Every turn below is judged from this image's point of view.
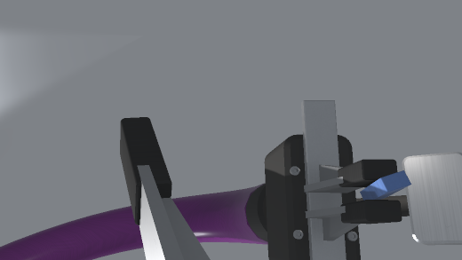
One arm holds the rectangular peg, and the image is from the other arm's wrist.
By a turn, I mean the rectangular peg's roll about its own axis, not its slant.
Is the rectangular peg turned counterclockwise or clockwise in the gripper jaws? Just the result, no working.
counterclockwise
